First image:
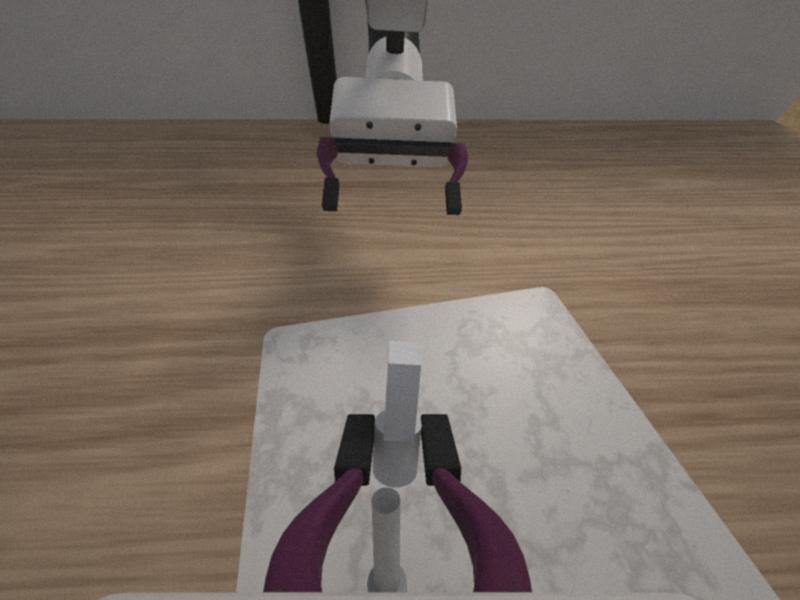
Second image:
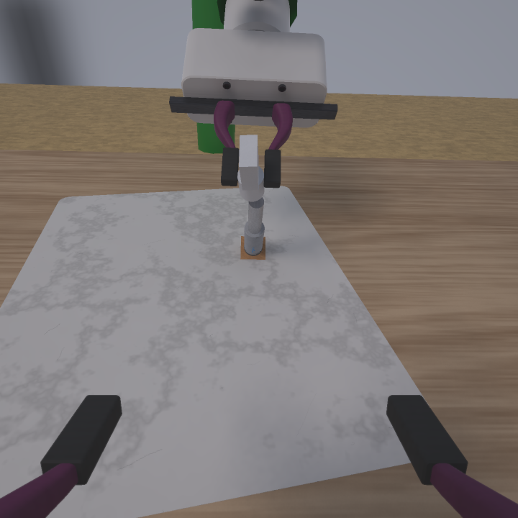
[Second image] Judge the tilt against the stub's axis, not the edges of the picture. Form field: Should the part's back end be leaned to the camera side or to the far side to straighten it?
The back end should be leaned 3.2° to the far side.
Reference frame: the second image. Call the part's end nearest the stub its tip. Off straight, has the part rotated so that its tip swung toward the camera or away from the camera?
Away from the camera
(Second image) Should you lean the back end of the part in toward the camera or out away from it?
away
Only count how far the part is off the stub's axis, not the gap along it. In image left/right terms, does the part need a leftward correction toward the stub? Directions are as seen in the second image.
No
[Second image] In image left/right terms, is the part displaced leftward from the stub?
Yes
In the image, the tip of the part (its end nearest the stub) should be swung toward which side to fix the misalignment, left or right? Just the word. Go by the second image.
left
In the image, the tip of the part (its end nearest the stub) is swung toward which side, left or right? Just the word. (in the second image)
right
